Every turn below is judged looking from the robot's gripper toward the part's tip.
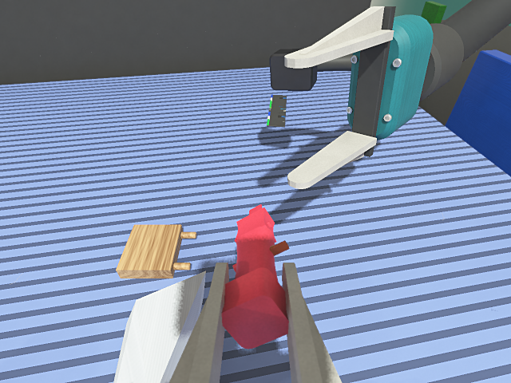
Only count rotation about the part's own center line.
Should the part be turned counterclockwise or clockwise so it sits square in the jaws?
clockwise
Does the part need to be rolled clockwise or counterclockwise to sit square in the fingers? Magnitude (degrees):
clockwise, 30.8°
